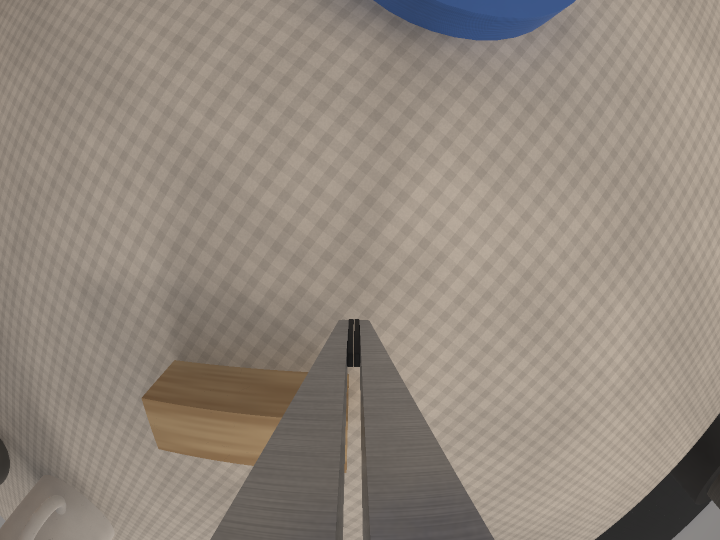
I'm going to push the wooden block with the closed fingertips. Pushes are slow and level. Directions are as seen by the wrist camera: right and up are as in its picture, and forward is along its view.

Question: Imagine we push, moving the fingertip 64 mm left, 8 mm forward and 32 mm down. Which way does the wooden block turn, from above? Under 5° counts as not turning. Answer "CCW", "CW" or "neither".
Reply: CCW

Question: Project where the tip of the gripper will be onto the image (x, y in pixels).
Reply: (205, 391)

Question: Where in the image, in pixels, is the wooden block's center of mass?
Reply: (250, 415)
